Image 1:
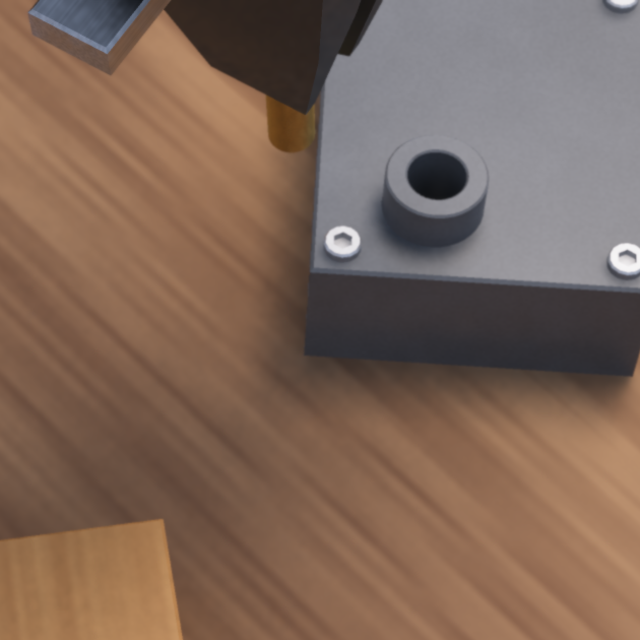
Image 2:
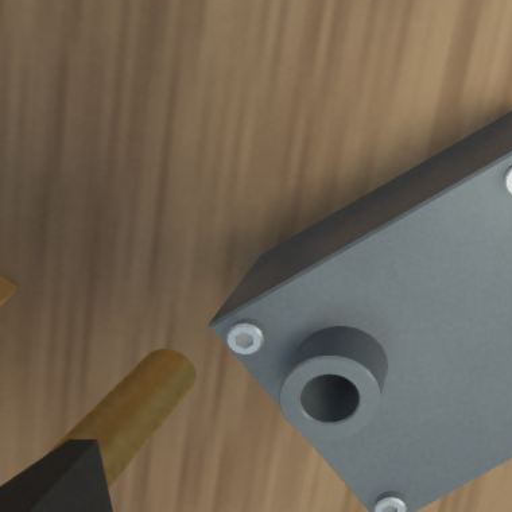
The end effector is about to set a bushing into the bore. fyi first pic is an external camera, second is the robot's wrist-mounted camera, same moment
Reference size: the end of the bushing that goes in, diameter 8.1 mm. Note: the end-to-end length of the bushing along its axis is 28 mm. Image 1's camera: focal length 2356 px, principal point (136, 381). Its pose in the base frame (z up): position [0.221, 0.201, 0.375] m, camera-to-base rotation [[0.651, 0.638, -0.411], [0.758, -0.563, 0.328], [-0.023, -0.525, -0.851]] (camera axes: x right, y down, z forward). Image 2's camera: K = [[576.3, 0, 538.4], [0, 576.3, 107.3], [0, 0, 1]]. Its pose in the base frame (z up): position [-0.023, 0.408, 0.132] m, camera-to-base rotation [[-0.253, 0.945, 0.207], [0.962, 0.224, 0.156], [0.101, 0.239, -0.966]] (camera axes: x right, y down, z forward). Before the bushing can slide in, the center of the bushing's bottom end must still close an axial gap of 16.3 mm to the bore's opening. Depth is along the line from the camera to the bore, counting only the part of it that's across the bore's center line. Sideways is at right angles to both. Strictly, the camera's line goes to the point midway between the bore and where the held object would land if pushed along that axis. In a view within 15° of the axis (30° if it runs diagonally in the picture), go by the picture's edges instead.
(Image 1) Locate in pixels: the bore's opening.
(437, 174)

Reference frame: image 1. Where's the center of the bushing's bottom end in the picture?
(291, 132)

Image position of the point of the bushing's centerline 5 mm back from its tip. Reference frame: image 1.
(290, 116)

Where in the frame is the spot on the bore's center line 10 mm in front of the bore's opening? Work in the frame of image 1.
(442, 140)

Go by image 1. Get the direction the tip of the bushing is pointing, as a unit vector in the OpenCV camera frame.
[0.09, 0.45, 0.89]

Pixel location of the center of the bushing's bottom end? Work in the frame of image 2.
(168, 372)

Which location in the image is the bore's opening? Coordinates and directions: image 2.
(329, 399)

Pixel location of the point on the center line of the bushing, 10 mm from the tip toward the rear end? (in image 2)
(120, 425)

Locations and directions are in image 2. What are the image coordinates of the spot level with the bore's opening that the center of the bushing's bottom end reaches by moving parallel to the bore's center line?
(217, 309)

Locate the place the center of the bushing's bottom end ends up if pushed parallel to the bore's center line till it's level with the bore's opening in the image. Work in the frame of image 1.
(288, 189)

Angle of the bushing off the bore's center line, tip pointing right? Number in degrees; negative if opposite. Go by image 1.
3.0

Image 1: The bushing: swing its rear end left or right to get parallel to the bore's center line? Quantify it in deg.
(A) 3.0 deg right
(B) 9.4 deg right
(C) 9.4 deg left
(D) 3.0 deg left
A

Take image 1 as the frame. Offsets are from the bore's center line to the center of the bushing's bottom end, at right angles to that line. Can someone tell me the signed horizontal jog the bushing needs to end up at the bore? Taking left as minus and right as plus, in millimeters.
+25.8 mm

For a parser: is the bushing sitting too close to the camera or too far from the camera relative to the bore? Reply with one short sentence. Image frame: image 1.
It is too close to the camera.

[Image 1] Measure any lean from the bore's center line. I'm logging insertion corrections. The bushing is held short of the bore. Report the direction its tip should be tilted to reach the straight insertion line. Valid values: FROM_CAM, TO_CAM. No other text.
TO_CAM

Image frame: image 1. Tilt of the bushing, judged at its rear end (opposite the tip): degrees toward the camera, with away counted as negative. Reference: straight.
5.0°

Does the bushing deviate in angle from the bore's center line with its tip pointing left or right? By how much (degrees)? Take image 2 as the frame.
Right, 5.2 deg

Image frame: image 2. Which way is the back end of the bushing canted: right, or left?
It's canted left.

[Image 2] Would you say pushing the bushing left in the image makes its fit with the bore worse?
Yes

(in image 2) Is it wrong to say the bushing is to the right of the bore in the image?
Yes
